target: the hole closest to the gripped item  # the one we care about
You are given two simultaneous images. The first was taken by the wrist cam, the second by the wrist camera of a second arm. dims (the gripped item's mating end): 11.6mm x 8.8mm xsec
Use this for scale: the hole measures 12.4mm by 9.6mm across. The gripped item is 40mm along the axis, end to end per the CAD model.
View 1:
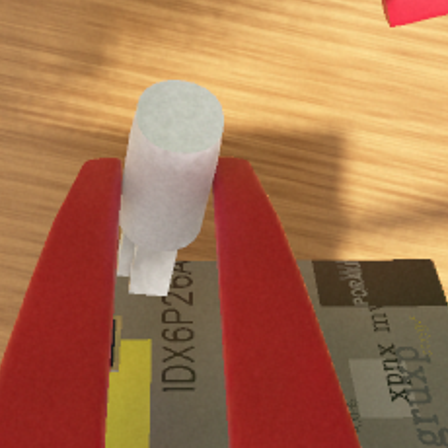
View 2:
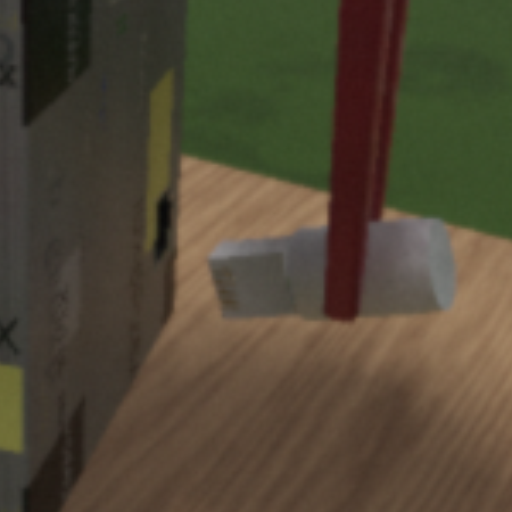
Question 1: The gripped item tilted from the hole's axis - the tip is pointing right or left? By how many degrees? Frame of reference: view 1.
7° left
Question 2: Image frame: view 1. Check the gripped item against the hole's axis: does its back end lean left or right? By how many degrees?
7° right
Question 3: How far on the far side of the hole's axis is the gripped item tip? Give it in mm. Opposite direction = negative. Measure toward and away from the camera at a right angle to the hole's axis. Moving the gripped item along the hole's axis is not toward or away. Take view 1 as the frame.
3.0
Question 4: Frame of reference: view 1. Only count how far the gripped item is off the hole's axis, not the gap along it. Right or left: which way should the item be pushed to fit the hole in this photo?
It should be pushed to the left.
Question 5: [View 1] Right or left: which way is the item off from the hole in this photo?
It's off to the right.
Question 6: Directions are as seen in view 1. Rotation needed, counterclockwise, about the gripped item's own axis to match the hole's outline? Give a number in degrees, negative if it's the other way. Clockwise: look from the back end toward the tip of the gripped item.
0
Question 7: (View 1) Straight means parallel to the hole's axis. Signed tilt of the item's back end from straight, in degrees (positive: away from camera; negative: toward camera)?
-19°
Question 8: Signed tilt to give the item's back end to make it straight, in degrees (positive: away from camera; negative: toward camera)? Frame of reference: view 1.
+19°
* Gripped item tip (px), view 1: (148, 266)
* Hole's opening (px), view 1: (93, 342)
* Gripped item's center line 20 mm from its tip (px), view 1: (163, 195)
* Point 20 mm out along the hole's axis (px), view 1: (90, 248)
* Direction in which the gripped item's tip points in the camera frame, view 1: [-0.15, 0.74, 0.65]
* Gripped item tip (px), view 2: (221, 280)
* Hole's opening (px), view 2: (162, 226)
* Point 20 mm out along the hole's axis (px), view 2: (271, 243)
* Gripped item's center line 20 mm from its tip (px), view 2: (329, 272)
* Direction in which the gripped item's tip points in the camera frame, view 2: [-0.91, 0.12, 0.40]
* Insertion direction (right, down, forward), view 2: [-0.98, -0.13, 0.18]
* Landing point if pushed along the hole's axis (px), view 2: (145, 268)
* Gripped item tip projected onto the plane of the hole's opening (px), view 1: (149, 329)
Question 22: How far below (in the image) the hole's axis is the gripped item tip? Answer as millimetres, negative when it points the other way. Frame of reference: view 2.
7.7
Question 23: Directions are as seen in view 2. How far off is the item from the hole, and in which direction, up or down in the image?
7.7 mm down
